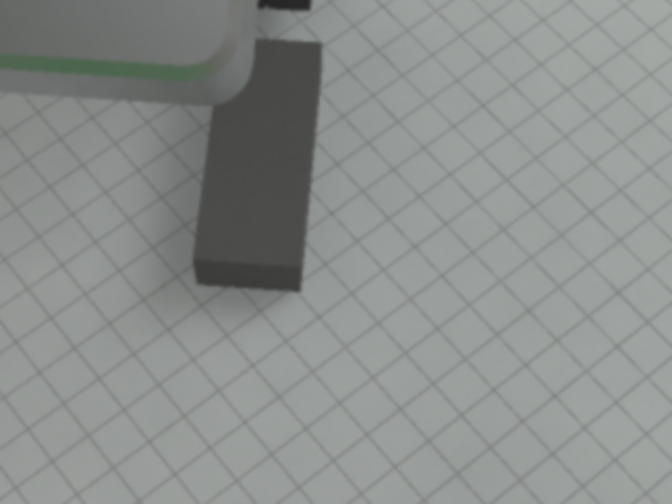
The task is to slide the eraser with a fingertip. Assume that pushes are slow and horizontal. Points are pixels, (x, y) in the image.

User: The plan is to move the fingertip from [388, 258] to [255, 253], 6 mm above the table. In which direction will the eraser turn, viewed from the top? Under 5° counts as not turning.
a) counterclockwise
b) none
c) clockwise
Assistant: c
